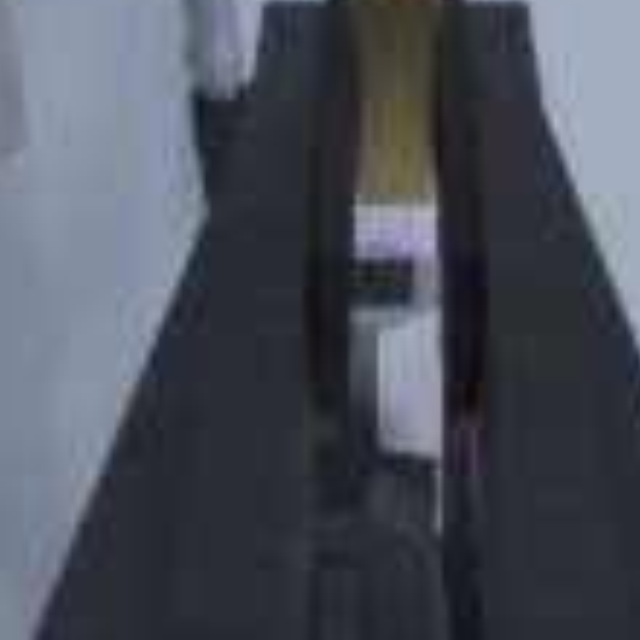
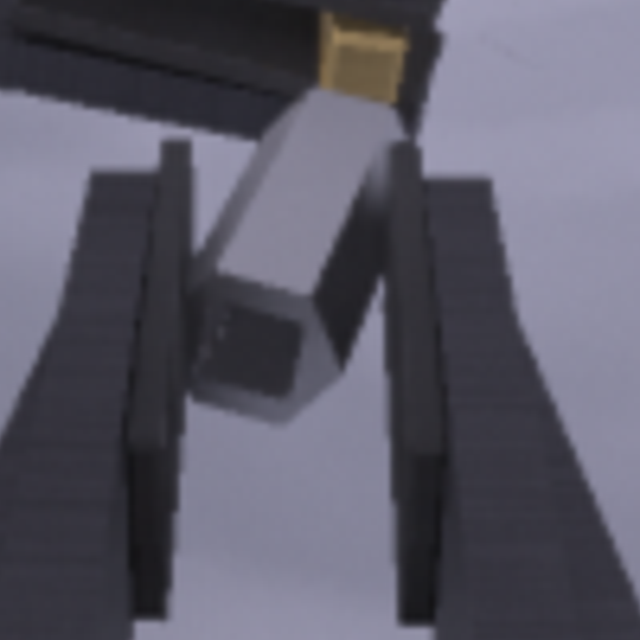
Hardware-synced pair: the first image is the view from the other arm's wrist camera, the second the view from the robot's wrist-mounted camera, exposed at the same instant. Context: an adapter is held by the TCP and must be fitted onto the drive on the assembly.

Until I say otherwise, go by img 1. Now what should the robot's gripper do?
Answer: Tilt the adapter's rear end 14 degrees away from the viewer, pivoting on its leading end. Move the adapter 0.16 cm to the right and 0.16 cm away from the viewer. Then guide it straight on.
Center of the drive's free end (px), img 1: (395, 182)
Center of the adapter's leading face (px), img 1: (377, 282)
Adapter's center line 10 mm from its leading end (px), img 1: (378, 369)
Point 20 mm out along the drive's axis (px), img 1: (395, 326)
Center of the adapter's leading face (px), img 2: (342, 156)
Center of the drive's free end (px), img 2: (363, 72)
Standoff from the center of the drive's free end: 1.14 cm
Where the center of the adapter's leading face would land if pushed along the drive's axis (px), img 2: (340, 86)
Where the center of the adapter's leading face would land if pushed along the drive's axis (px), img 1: (376, 197)

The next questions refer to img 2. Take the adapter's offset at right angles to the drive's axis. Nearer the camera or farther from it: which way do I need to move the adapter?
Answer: Nearer the camera.

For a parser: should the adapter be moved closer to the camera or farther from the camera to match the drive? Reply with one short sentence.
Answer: It should be moved closer to the camera.
